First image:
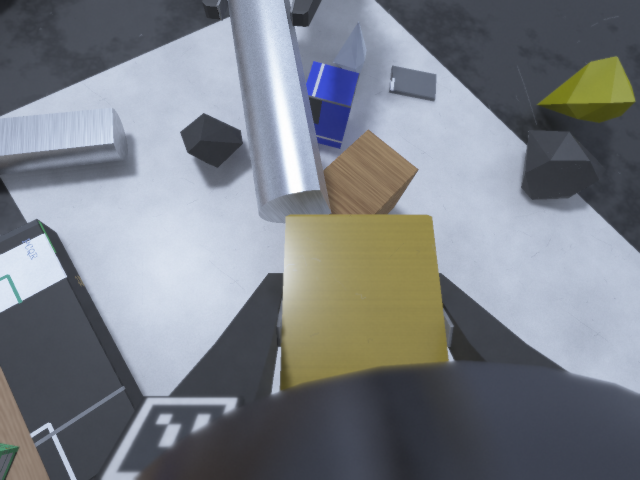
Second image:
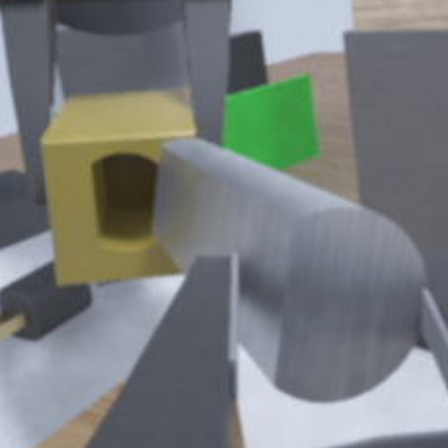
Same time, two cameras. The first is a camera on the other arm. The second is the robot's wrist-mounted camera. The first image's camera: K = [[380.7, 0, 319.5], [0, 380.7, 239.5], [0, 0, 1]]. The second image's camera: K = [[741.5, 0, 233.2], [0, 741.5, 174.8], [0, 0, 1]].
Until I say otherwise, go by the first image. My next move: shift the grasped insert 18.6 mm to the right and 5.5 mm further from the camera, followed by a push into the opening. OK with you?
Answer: No. Swing the grasped insert's back end 10° to the right and 6° further from the camera, pivoting on its tip. Roll it 11° anticlockwise, as seen from its back end. Then make that move, and push it straight in.
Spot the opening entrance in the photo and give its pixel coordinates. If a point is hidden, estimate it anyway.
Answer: (352, 237)
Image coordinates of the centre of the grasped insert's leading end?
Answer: (302, 208)
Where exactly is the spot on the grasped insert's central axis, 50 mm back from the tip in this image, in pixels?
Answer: (281, 92)
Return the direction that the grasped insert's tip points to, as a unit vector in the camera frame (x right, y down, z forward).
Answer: [0.18, 0.95, -0.25]
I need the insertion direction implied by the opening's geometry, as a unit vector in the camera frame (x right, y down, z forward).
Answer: [0.00, 0.93, -0.36]
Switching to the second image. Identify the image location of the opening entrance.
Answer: (125, 203)
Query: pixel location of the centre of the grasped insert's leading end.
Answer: (186, 191)
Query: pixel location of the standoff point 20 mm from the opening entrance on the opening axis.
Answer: (123, 224)
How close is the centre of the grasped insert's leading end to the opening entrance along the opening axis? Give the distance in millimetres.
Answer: 9.4 mm
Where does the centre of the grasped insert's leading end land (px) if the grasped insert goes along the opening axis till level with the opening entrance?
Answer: (185, 183)
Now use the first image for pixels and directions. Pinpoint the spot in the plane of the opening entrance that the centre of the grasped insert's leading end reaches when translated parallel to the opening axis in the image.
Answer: (301, 231)
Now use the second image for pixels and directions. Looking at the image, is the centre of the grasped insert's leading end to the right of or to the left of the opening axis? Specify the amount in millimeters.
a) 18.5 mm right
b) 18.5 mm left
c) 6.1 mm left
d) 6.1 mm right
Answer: a
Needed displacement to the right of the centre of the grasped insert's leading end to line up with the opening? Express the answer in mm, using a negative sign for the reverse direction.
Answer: -18.5
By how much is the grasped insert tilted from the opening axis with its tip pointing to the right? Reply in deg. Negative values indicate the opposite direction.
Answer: -10
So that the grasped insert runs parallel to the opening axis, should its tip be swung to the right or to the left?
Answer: Right
